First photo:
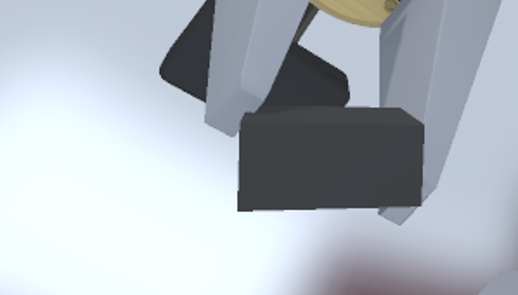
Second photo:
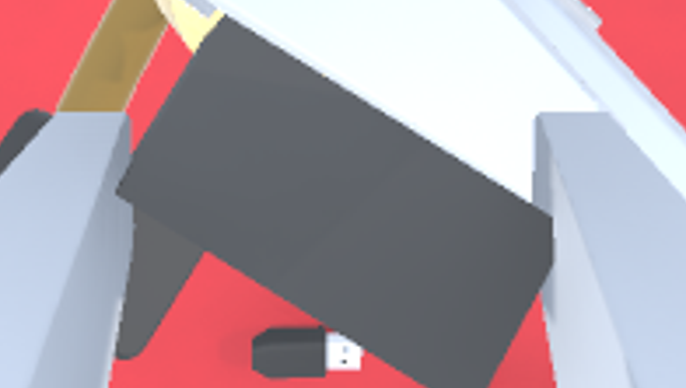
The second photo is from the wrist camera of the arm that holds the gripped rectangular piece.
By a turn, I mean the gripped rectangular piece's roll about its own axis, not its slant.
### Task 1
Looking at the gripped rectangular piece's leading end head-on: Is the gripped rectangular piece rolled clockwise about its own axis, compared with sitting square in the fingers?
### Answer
no
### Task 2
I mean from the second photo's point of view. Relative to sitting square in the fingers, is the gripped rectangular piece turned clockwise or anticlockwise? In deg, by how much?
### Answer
clockwise, 31.1 degrees
